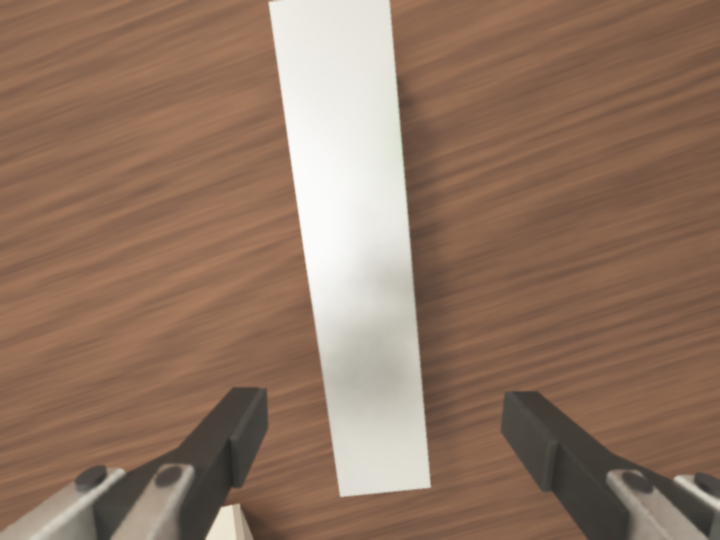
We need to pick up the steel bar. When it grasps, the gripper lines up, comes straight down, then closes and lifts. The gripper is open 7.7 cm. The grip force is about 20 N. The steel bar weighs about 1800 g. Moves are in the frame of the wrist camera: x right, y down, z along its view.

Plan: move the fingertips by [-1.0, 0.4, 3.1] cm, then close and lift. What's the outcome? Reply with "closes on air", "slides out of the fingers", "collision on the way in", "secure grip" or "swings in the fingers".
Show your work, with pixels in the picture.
Open fingertips: [269, 381] and [443, 383]
Their height above the table: 2.0 cm
Way in: clear.
The fingers overlap it by 1.2 cm from their tips.
Width at the pads: 3.9 cm
Once gripped, the pads press on it about 5° from head-on.
Weight: about 1800 g
Center of mass: [360, 271], 5.0 cm horizontally from the middle of where it's gripped
That's more twist than the pads can resist.
Answer: swings in the fingers

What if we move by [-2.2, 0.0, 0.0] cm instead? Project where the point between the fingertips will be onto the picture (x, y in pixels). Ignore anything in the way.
[320, 409]

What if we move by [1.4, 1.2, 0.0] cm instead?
[426, 445]

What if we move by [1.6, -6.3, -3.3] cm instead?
[474, 189]

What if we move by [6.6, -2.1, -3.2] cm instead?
[706, 386]

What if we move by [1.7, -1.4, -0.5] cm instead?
[440, 373]

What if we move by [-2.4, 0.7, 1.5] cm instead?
[319, 408]
